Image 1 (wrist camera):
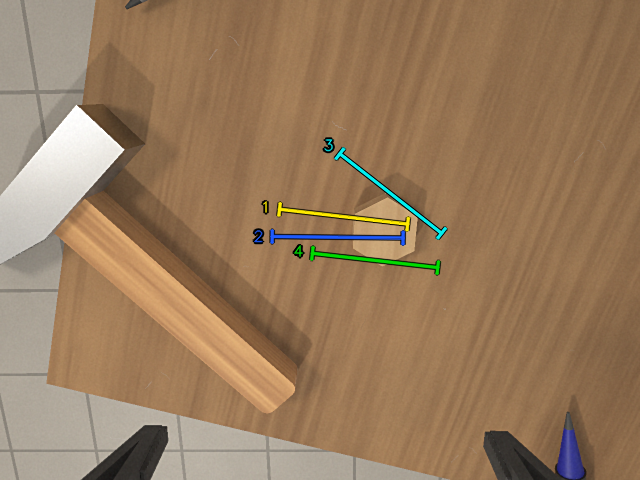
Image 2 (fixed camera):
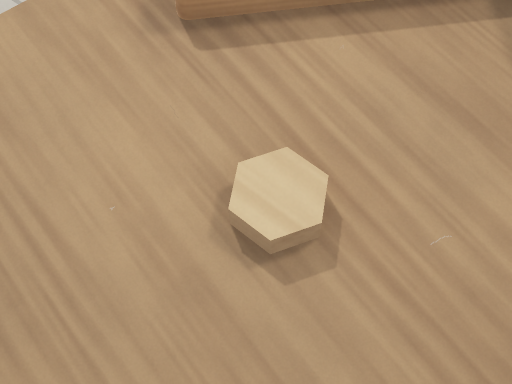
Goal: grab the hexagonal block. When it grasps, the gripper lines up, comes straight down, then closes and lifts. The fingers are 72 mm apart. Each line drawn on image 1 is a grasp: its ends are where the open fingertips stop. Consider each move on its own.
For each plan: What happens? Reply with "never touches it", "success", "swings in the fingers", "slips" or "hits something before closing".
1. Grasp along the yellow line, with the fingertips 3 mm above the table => hits something before closing
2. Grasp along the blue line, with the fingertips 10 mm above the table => hits something before closing
